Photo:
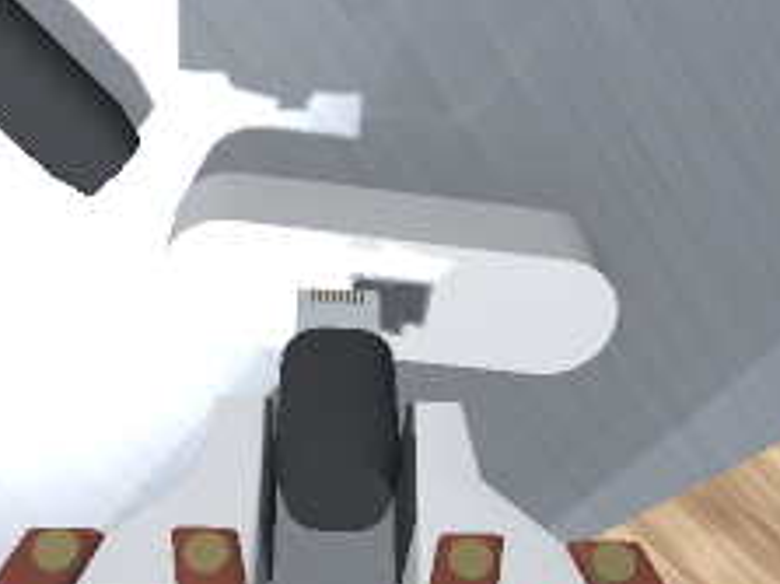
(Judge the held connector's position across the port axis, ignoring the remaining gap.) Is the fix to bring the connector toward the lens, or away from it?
Away from the lens, 7.9 mm.

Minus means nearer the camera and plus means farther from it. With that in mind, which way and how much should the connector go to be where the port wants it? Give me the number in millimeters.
+7.9 mm

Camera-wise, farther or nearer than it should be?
Nearer

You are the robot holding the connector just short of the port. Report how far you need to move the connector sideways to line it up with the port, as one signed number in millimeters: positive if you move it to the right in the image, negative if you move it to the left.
+7.9 mm
